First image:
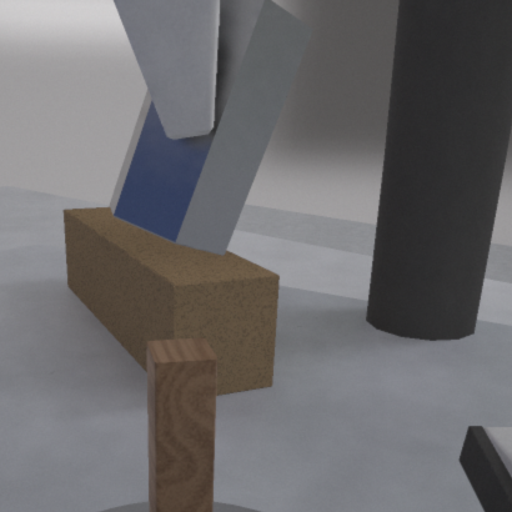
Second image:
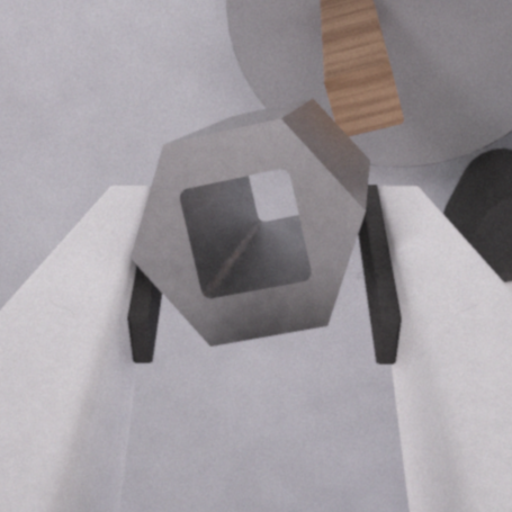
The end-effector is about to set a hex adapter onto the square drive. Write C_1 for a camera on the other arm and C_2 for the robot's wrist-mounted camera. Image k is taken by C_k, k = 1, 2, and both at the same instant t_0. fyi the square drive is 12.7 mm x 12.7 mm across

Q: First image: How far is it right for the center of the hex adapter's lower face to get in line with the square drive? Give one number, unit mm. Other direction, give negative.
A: 3.3

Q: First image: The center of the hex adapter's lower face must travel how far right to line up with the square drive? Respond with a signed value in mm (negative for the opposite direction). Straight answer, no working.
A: 3.3

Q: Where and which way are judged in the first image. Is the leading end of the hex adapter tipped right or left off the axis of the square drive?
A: left

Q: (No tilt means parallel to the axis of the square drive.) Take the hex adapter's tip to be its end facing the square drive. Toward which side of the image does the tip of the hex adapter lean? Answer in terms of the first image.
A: Left

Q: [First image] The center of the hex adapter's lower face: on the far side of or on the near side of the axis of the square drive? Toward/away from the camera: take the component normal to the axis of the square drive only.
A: far side

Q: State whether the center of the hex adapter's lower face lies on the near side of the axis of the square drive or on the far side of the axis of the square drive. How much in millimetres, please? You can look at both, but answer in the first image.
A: 14.2 mm to the far side

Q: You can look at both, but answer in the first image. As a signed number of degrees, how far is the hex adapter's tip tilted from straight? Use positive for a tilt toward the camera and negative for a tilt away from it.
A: +3°

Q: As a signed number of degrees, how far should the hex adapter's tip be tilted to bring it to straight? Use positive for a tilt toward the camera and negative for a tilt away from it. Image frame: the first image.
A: -3°

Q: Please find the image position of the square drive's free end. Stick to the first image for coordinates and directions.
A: [181, 349]

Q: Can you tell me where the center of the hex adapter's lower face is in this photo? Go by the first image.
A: [165, 230]

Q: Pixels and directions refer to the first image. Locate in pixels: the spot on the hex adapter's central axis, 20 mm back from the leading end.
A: [199, 136]

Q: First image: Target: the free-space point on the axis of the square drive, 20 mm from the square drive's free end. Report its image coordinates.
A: [181, 252]

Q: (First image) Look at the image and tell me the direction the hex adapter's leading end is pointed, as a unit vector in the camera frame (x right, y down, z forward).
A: [-0.35, 0.88, 0.30]

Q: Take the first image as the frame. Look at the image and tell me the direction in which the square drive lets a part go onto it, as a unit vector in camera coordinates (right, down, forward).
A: [-0.01, 0.92, 0.39]

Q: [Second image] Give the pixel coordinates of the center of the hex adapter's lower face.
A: [288, 177]

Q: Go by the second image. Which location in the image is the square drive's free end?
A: [364, 101]

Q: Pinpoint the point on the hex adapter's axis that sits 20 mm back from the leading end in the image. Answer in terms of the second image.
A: [273, 197]

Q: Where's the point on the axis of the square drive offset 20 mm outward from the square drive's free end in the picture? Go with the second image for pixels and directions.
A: [372, 148]

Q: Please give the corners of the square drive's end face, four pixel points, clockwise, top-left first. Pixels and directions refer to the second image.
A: [323, 79], [390, 62], [405, 123], [339, 138]

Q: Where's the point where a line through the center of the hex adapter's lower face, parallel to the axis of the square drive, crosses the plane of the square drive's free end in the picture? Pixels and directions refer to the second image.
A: [290, 124]

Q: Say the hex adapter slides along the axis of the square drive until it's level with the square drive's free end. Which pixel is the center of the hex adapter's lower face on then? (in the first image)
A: [165, 327]

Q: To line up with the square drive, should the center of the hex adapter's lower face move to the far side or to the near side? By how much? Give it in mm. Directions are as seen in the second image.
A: 3.8 mm to the near side

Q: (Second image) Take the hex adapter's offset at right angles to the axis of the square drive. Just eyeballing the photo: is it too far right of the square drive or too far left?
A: It's too far left.

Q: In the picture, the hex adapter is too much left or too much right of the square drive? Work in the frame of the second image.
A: Too much left
